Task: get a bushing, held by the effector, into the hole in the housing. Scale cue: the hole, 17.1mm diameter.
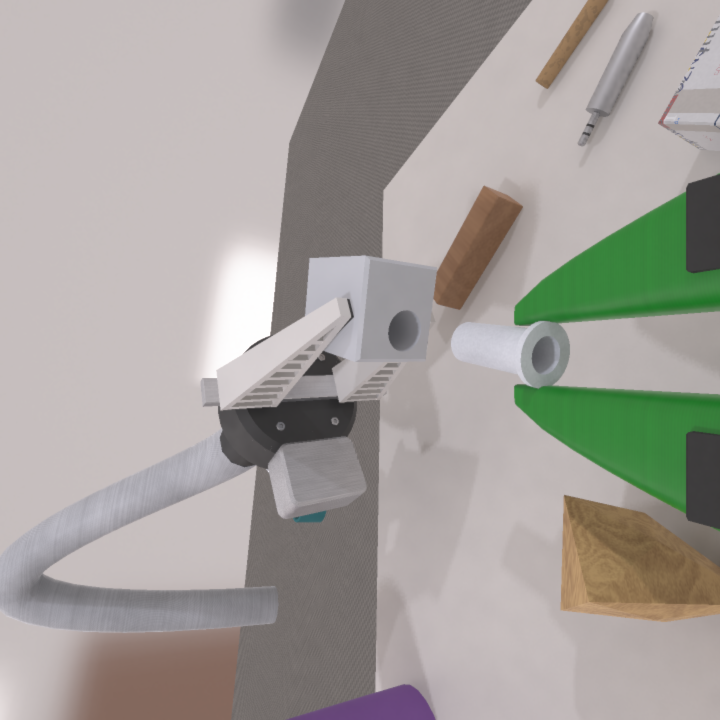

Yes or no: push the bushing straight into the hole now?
No. Tilt the bushing's rear end 8 deg farther from the camera, pivoting on its tip. Shift the bushing 0.0033 m closer to the camera. Then slide it straight in.
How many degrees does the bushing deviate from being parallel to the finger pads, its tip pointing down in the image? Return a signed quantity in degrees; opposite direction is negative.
-9
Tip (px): [467, 342]
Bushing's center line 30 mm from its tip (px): [535, 353]
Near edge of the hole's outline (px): [388, 327]
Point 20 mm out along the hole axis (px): [438, 337]
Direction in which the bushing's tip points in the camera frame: [-0.42, -0.15, 0.90]
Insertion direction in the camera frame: [-0.53, -0.18, 0.83]
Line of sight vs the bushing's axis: 40 deg
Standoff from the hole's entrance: 0.0309 m
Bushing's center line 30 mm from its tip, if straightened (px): [544, 357]
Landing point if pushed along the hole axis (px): [411, 331]
